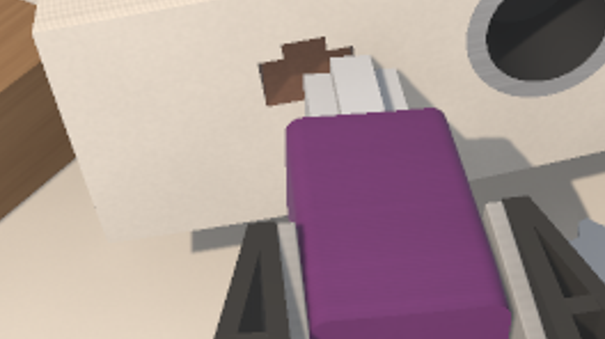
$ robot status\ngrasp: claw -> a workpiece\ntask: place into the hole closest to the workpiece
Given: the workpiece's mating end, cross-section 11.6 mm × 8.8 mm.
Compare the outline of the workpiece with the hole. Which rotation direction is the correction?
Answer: Counterclockwise
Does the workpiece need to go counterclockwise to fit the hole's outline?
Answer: Yes
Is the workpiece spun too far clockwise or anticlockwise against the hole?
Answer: clockwise
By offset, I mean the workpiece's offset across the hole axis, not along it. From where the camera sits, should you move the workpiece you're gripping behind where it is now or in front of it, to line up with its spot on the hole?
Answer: In front
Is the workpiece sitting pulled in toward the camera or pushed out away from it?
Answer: Pushed out away from the camera, 3.2 mm.
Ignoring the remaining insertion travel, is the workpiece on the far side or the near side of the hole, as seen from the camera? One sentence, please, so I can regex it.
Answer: It is on the far side.
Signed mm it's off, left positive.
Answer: -4.6 mm
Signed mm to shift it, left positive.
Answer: 4.6 mm
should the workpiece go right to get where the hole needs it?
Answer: no
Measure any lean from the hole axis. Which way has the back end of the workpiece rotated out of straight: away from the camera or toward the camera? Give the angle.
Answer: Toward the camera, 6°
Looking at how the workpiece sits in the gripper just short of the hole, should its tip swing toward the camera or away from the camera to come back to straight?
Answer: Its tip should swing 6° toward the camera.
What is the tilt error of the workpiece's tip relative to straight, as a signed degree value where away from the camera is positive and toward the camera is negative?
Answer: +6°
